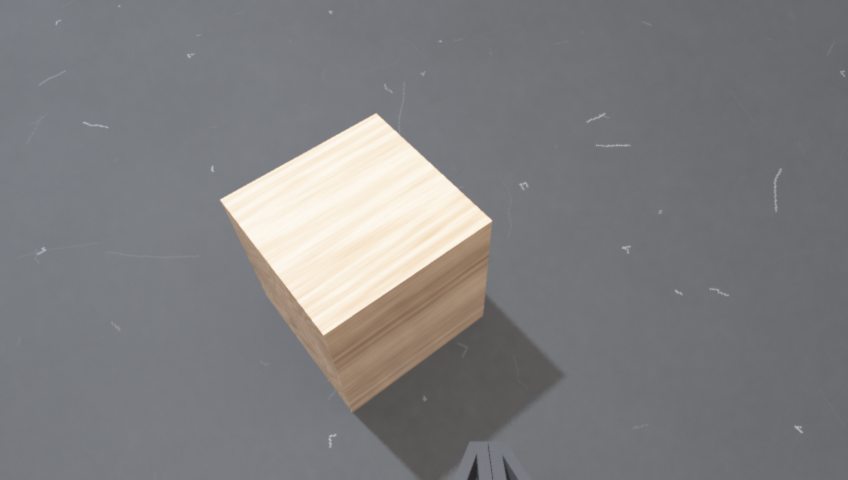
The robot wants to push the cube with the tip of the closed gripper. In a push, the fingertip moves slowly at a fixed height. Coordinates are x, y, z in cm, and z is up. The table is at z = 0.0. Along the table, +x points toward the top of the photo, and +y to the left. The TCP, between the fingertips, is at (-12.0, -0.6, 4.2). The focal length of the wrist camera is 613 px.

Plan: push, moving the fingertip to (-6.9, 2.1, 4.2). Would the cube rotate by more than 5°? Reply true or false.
false

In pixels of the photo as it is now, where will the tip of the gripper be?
(388, 284)

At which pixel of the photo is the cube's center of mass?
(364, 263)

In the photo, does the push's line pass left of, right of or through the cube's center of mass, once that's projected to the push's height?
Through it

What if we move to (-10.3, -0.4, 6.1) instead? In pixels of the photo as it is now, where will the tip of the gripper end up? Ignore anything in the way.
(478, 360)

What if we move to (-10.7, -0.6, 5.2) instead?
(486, 389)

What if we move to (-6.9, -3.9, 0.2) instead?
(568, 338)

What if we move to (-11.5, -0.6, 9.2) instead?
(499, 351)

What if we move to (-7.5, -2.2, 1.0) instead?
(522, 345)

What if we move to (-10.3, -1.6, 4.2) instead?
(523, 390)
